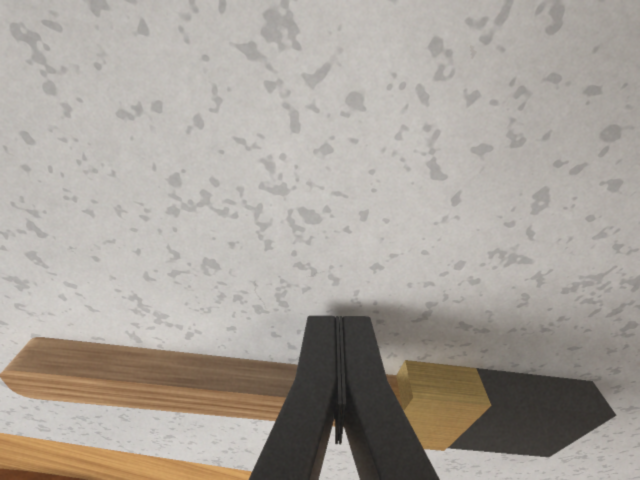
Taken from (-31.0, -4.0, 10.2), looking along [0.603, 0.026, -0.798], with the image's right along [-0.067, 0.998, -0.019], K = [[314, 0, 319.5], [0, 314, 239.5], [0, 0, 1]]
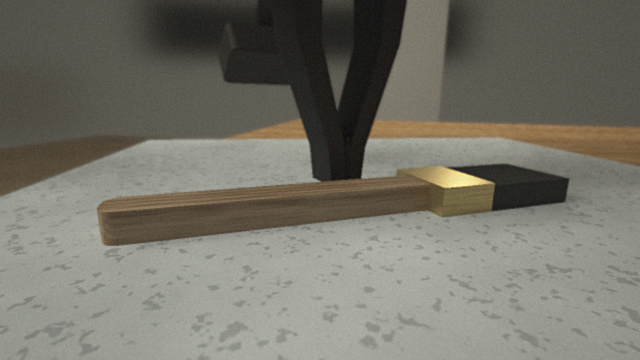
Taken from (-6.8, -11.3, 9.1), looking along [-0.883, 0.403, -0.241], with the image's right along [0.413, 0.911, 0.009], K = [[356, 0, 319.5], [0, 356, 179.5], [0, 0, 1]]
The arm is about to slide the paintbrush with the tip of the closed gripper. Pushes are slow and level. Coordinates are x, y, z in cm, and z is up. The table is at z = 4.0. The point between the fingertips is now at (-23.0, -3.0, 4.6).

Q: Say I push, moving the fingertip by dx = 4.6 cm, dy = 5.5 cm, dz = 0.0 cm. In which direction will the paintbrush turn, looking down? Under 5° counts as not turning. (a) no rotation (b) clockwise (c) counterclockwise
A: b
